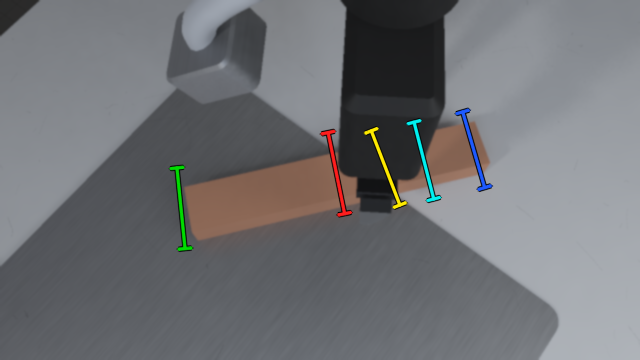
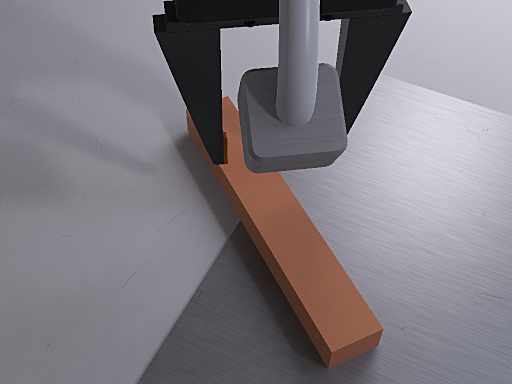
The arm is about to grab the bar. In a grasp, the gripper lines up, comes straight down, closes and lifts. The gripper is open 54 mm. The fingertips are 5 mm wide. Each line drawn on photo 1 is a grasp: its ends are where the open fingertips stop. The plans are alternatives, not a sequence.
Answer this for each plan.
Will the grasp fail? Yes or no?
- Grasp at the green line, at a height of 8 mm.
Yes
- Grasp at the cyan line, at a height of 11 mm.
No
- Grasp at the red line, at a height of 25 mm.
Yes
